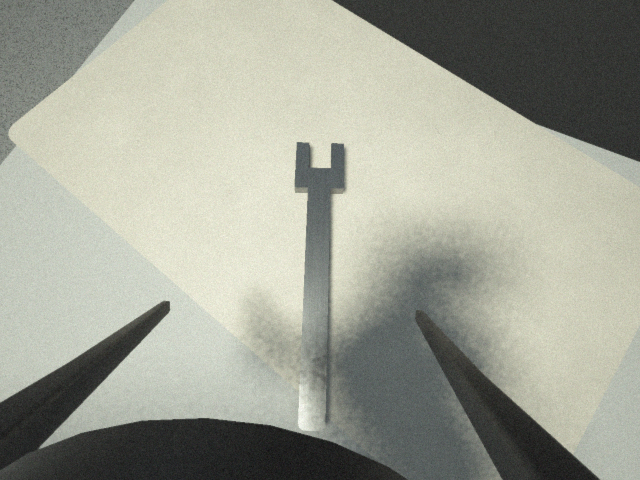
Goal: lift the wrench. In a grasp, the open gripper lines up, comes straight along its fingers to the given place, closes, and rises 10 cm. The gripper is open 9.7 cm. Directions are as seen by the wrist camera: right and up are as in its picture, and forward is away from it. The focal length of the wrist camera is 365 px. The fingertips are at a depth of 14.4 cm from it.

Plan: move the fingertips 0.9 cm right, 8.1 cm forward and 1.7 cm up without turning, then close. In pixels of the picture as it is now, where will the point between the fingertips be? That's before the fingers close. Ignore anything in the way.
(317, 257)

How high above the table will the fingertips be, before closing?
0.6 cm

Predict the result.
It's held firmly, and lifts cleanly.
